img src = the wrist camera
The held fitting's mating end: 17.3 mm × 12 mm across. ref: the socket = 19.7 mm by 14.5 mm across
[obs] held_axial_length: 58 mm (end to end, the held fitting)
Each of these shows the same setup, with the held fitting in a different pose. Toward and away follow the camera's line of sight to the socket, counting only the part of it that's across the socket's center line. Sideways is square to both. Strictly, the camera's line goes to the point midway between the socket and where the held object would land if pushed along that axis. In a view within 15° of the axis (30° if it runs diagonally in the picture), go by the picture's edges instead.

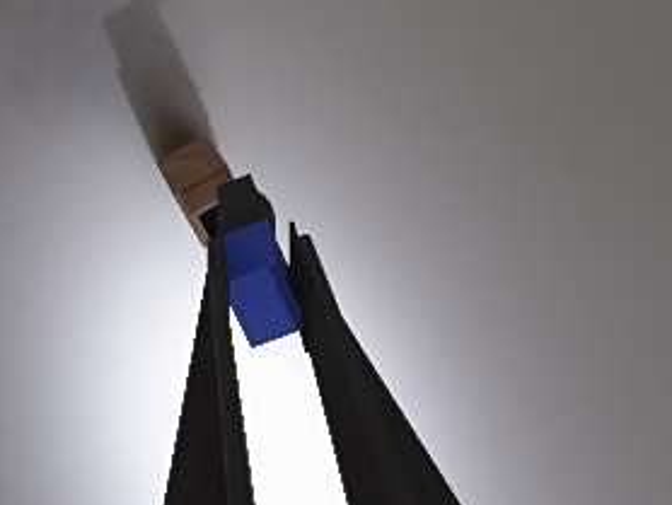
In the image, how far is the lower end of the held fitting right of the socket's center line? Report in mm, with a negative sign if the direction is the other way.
9.6
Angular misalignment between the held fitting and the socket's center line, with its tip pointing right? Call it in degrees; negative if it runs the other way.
12
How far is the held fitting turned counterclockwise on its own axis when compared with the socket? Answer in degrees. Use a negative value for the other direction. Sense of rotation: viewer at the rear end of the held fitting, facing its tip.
-2
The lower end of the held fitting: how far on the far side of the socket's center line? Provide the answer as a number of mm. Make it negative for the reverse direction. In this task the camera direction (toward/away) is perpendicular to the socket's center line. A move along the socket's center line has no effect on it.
-7.4
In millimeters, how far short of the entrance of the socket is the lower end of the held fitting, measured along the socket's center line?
2.4 mm

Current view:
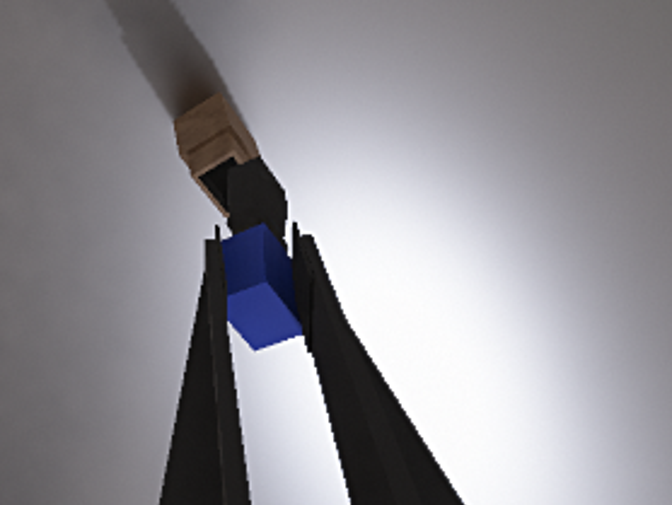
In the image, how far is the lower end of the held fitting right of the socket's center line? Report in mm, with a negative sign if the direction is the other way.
9.5
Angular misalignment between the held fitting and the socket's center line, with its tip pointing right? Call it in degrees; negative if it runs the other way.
11
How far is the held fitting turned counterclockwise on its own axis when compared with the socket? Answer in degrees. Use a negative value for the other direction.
-1
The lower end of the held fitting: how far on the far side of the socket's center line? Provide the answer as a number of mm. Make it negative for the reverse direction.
-7.5
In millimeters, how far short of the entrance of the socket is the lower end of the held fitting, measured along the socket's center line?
11.4 mm

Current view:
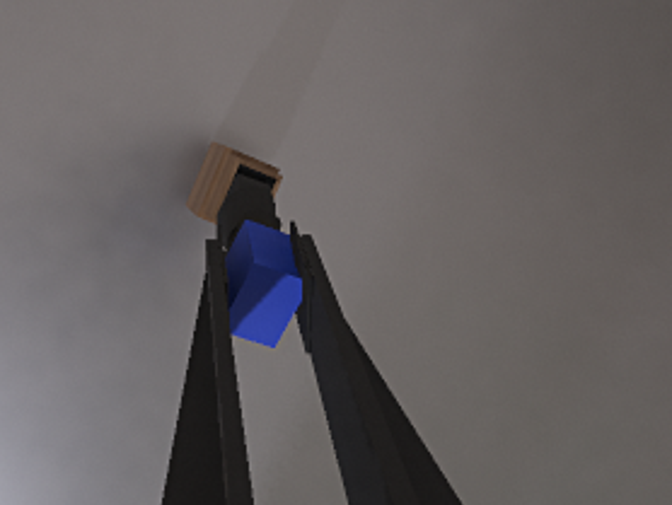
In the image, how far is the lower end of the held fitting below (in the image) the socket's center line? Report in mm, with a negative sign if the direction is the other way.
1.3
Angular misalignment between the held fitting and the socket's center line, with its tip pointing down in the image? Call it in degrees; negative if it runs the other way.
-21
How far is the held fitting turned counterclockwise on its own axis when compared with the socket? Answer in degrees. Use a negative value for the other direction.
2
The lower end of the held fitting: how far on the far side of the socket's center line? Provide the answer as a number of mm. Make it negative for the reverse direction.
-2.1
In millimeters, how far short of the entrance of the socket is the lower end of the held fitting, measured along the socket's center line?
Unclear from this far: about 0 to 11 mm. A closer look would settle it.

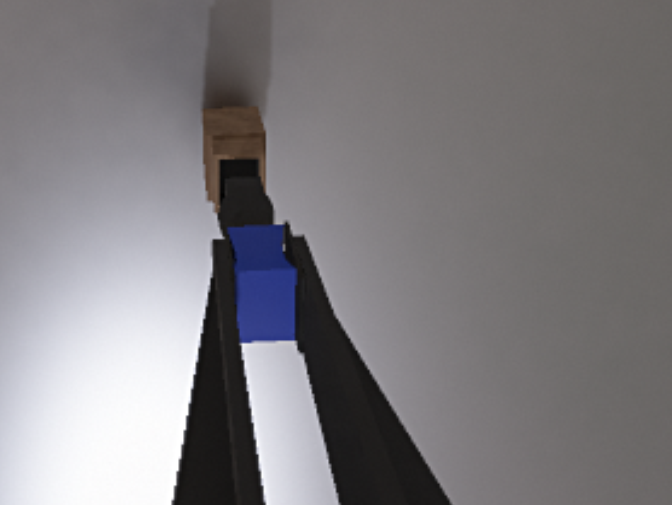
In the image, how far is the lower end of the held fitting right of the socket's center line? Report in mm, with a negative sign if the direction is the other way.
0.0
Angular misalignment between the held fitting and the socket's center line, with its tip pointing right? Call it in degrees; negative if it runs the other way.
0
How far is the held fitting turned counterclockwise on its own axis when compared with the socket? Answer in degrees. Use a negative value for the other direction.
0
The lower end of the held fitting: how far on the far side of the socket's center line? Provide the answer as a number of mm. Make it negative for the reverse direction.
0.0
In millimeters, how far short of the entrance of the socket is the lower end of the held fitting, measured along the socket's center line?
11.1 mm

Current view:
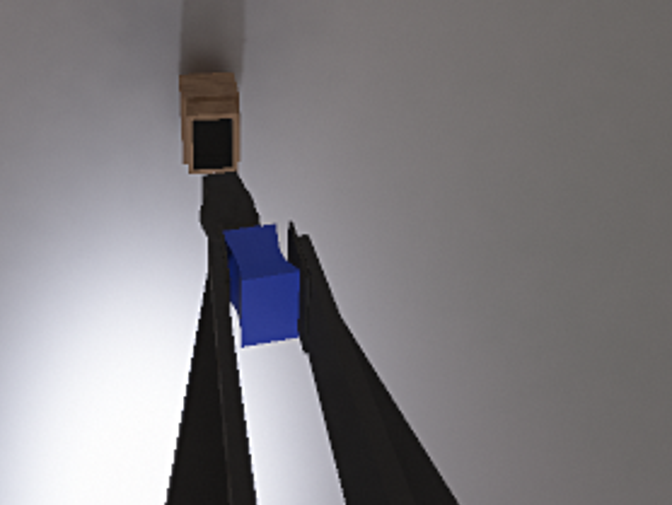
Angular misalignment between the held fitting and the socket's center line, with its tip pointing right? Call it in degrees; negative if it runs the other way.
-9
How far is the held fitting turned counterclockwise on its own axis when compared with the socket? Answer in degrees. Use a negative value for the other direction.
0
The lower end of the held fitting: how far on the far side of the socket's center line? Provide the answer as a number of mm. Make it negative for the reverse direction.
8.5
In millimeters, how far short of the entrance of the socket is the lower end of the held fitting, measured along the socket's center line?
21.0 mm

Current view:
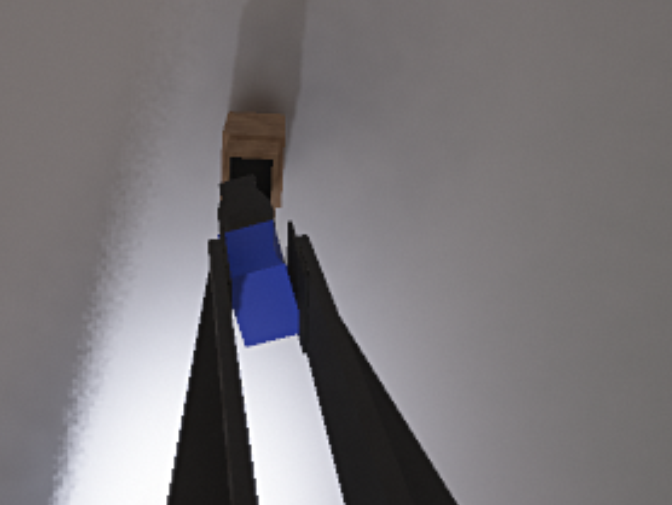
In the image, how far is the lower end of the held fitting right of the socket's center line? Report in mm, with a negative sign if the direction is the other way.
-1.8
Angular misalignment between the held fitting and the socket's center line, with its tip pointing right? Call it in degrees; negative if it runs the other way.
-10
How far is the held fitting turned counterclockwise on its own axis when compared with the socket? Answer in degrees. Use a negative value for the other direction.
17
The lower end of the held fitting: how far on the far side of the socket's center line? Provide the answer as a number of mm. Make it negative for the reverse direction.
4.6
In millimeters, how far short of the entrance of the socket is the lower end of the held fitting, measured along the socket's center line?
1.9 mm
